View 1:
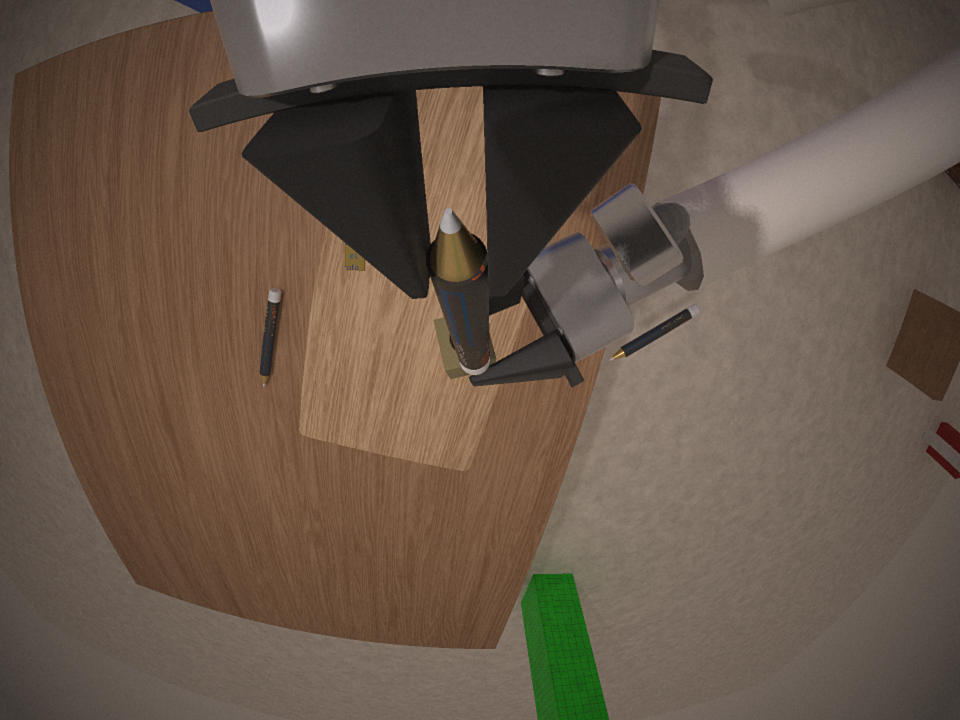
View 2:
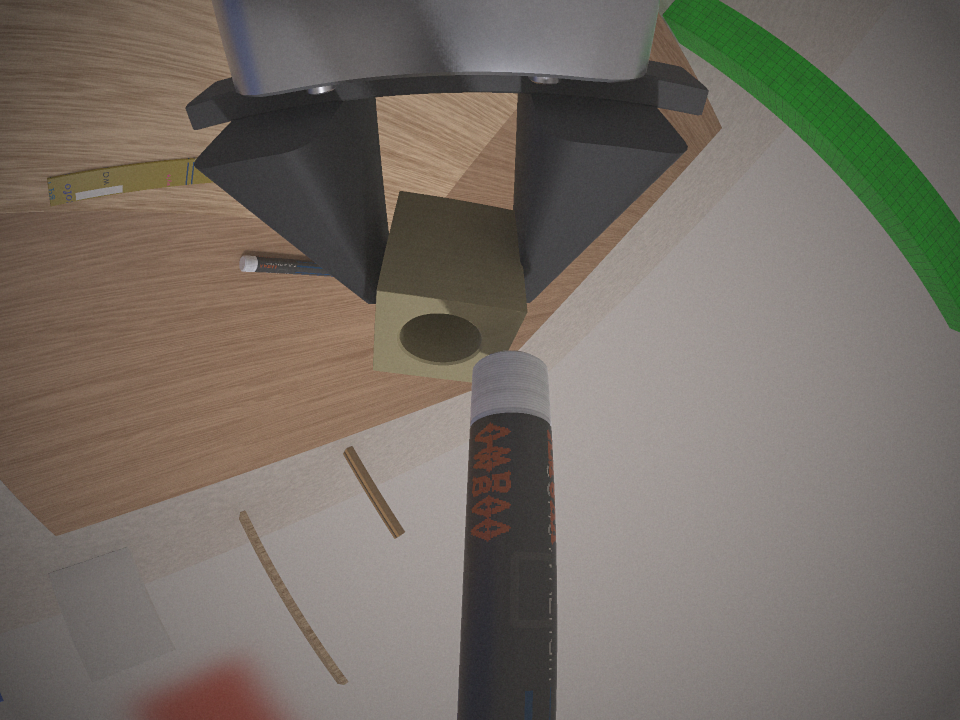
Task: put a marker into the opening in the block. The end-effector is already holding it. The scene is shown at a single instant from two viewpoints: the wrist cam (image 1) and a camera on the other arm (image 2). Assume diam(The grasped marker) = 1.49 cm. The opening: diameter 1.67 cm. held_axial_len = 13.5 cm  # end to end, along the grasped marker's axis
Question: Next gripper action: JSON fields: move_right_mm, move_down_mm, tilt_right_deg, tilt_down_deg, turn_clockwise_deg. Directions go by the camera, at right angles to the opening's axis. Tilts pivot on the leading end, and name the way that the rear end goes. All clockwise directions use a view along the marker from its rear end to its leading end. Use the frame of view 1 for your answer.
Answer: {"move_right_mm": -4.9, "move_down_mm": -13.2, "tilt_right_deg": 0, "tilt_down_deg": 2, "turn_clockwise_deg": 0}
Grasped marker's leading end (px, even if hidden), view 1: (474, 360)
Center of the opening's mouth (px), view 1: (465, 337)
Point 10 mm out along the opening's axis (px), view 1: (464, 332)
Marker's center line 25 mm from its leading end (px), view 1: (472, 348)
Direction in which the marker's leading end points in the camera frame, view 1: [0.03, 0.21, 0.98]
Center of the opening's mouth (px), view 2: (440, 341)
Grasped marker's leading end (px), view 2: (510, 369)
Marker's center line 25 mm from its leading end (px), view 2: (510, 492)
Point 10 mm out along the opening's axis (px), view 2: (437, 384)
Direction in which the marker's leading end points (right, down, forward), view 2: [0.03, -0.82, 0.57]
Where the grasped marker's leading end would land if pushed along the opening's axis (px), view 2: (508, 345)
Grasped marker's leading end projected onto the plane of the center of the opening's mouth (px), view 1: (475, 362)

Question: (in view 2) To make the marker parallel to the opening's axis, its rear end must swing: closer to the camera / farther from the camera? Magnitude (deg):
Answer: 0.7° farther

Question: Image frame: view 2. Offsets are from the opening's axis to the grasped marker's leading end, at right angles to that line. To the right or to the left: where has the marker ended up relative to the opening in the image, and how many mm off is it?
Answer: To the right, 14.0 mm

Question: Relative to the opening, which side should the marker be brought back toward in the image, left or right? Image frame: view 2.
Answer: Left

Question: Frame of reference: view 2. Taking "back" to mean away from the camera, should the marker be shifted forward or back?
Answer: forward
